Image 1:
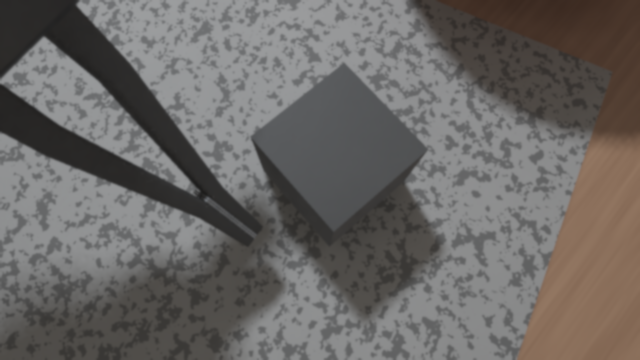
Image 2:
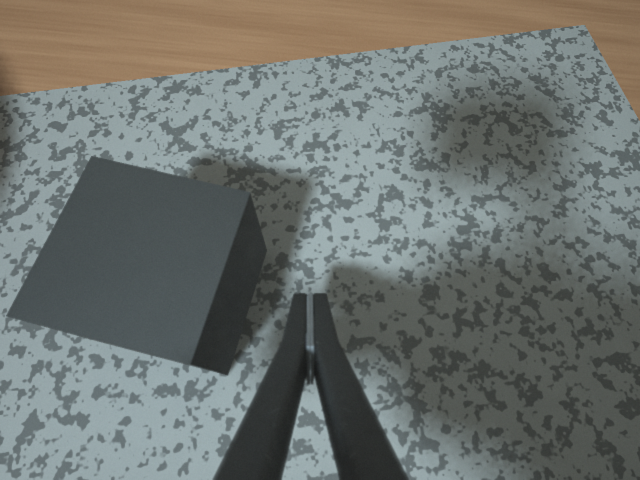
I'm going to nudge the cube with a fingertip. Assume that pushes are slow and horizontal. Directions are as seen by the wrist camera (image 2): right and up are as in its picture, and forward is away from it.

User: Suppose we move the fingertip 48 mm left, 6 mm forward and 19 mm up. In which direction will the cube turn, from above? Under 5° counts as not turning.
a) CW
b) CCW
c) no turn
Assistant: b
